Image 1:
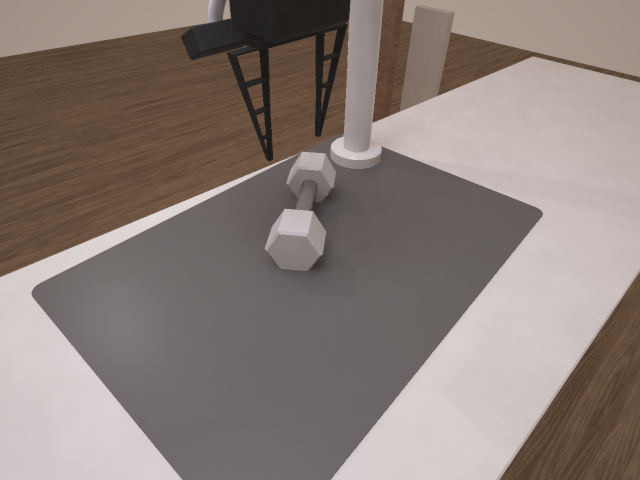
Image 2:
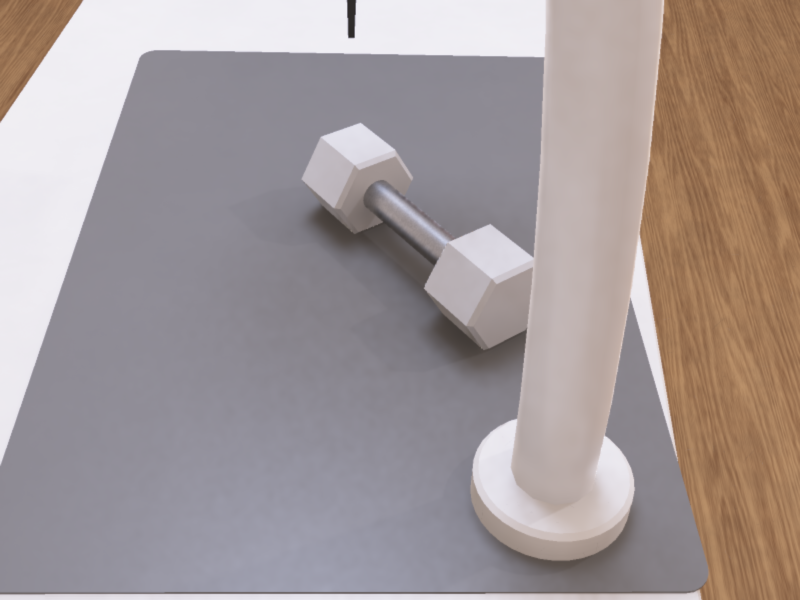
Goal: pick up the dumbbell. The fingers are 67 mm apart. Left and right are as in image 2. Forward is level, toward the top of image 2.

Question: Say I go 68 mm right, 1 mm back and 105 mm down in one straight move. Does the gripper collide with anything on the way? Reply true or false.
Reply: false
